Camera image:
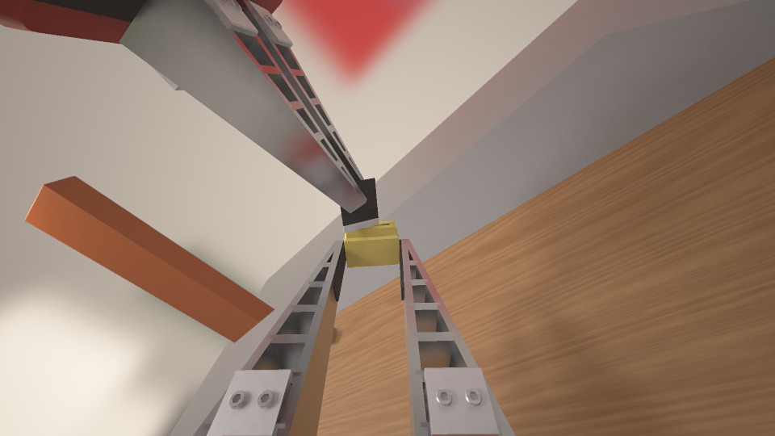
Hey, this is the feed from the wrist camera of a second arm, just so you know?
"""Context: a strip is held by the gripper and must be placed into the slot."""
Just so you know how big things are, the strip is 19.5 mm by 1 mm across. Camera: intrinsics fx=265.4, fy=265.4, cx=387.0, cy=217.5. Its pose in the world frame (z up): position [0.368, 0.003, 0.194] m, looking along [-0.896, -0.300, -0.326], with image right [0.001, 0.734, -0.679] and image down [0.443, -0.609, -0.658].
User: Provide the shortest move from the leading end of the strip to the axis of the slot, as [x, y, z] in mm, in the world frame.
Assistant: [-3.7, 3.4, -2.9]
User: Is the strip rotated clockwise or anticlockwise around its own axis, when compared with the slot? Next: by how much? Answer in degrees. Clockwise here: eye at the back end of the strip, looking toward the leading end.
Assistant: Anticlockwise, 21°
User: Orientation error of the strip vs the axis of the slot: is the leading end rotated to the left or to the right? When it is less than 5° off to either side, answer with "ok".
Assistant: ok
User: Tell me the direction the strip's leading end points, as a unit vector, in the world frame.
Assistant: [0.03, -0.63, -0.77]
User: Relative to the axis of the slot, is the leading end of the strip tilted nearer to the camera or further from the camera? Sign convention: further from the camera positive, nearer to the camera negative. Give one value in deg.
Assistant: -2
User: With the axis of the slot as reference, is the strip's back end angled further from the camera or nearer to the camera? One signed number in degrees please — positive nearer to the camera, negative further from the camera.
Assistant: -2
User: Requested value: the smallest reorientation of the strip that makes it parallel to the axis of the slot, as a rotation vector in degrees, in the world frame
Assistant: [-1, 1, -1]
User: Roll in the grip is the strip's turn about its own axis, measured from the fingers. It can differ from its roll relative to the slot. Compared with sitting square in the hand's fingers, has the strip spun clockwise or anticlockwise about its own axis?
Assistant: Anticlockwise
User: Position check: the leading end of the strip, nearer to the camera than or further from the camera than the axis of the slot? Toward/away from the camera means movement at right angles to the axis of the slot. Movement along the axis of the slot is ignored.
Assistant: Nearer
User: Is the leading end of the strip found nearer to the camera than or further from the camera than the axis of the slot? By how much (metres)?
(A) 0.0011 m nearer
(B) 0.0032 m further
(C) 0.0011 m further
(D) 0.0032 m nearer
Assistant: D
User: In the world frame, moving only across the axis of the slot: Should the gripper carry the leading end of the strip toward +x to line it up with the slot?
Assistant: No
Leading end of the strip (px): (361, 228)
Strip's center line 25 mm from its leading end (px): (356, 183)
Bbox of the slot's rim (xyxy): [351, 223, 389, 227]
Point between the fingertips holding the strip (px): (360, 201)
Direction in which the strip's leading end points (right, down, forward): [0.06, 0.91, 0.42]
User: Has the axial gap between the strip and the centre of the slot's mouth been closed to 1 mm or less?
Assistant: Yes
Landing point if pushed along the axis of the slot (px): (361, 228)
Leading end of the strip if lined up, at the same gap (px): (370, 224)
